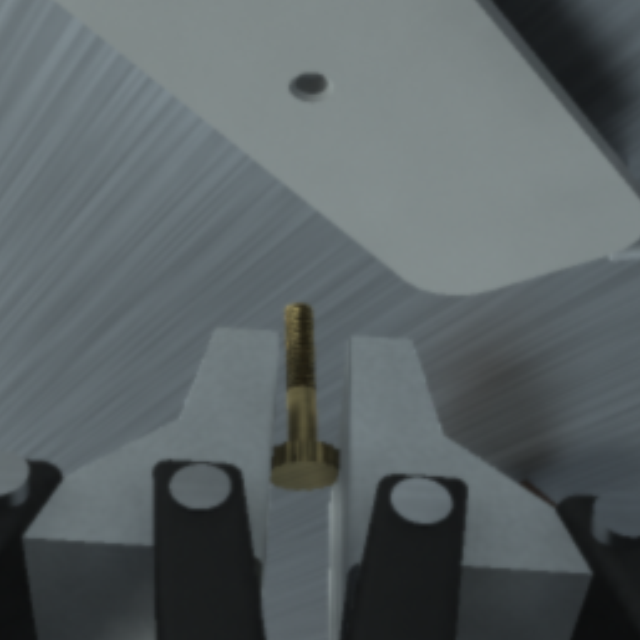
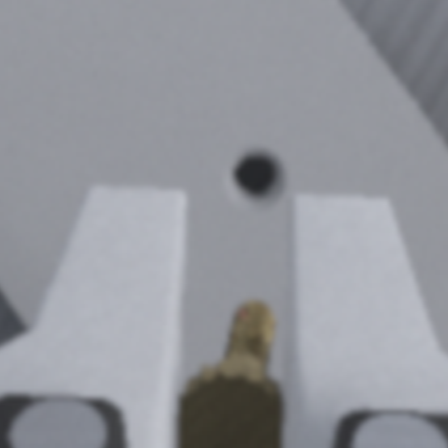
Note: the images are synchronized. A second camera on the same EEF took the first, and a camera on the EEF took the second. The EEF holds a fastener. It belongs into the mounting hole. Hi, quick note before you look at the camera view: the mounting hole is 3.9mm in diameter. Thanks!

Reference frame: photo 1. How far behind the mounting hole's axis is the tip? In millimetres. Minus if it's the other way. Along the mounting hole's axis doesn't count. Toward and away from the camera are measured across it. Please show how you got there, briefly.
Photo 1: tip at (298,309), mounting hole at (311,87)
Photo 2: tip at (254,321), mounting hole at (255,179)
Let g be the gap along the axis, d the offset away from photo 1's camera, and s the offset to the right in photo 1
s ≈ 0.0 mm
In photo 1 it looks 22.3 mm out along the axis: 0.76 g + 0.65 d = 22.3
In photo 2 it looks 9.0 mm out along the axis: 0.23 g - 0.97 d - 0.03 s = 9.0
Solving: g = 31.0 mm, d = -1.9 mm
Final answer: -1.9

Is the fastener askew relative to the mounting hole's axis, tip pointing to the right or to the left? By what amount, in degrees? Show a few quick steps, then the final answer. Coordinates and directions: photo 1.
Tip at (298,309)
10 mm back along its center line: (301,396)
If it were straight, that would be at (293,398)
The difference has a component of 7.7 px to the right
At about 10.2 px/mm, that's 7.7 / 10.2 = 0.8 mm
Its tail end leans asin(0.8 / 10) = 5° that way, so its tip points to the left
Final answer: left, 5°
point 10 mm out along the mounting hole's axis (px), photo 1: (307,156)
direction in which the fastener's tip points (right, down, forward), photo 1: [-0.02, -0.86, 0.51]
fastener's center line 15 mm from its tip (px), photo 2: (235,411)
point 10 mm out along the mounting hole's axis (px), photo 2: (255,209)
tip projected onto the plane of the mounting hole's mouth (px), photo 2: (254,203)
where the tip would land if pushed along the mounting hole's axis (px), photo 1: (312,76)

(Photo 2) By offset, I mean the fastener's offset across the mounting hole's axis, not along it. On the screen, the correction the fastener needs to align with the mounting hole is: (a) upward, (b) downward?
(a) upward

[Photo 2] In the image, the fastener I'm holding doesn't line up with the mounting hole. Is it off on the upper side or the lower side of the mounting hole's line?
lower
